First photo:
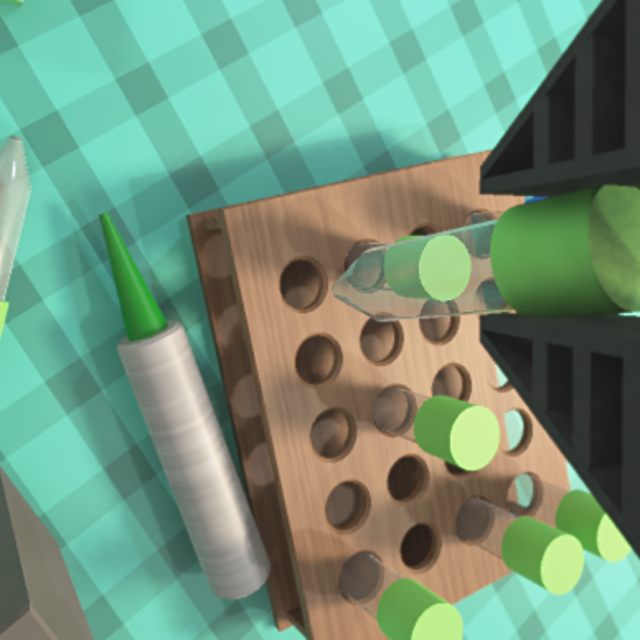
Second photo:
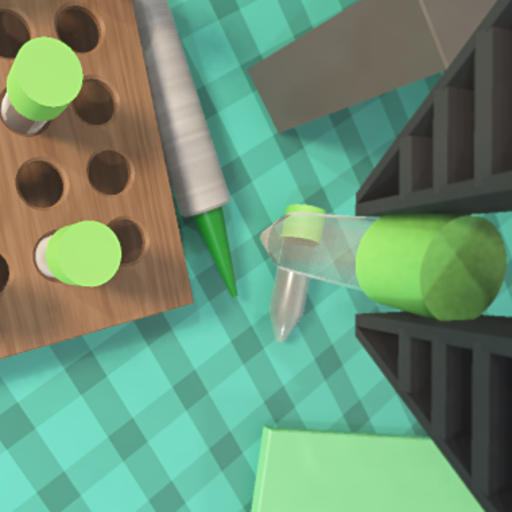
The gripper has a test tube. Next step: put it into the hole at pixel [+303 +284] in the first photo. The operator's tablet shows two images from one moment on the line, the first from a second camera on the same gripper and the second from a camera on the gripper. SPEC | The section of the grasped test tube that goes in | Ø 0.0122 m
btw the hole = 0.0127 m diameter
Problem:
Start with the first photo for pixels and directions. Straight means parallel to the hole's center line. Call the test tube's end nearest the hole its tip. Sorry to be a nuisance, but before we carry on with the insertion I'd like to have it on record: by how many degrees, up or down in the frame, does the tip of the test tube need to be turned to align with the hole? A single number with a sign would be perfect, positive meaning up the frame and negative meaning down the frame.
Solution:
+9°

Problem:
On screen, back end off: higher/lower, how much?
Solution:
Higher, 9°

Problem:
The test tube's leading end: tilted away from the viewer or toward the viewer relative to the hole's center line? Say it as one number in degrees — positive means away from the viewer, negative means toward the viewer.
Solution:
-5

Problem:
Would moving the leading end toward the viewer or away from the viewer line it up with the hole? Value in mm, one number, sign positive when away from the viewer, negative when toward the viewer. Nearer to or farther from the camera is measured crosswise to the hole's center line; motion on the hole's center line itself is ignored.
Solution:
17
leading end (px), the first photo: (338, 290)
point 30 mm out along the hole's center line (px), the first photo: (378, 290)
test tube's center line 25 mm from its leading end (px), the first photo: (448, 273)
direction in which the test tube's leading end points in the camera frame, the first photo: [-0.46, 0.13, 0.88]
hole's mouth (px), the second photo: (126, 241)
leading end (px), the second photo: (266, 237)
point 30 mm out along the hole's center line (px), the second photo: (172, 235)
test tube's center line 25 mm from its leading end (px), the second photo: (339, 249)
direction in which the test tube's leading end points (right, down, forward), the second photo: [-0.28, -0.16, 0.94]
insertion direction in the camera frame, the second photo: [-0.38, -0.02, 0.93]
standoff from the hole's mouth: 42 mm
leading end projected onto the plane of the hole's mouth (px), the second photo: (180, 244)
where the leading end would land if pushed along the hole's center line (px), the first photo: (240, 282)
